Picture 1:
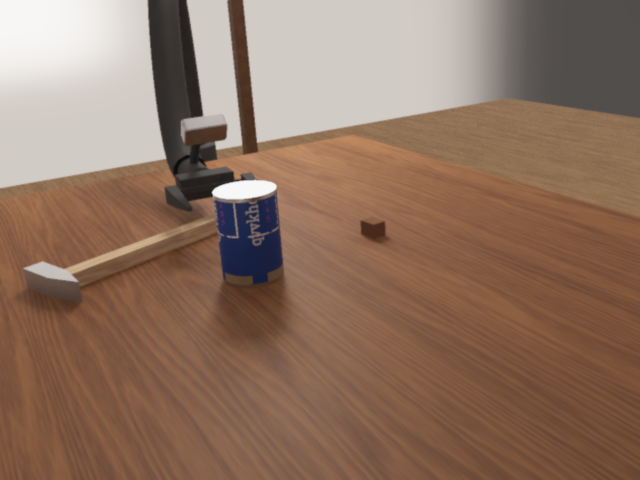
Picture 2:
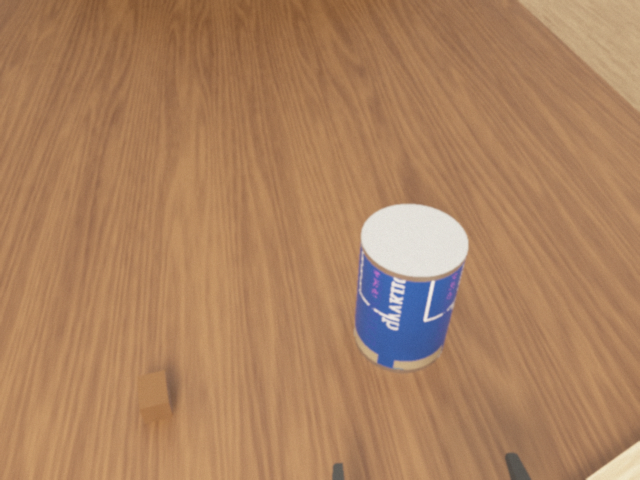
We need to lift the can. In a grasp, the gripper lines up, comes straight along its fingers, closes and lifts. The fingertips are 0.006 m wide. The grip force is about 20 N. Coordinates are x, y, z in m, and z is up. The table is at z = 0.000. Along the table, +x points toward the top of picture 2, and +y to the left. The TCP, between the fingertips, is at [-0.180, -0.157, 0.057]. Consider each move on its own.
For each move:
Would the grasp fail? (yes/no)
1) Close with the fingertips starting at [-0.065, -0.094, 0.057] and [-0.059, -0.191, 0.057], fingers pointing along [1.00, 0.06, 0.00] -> yes
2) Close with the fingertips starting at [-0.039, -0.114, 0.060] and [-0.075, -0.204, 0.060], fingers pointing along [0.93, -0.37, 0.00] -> no
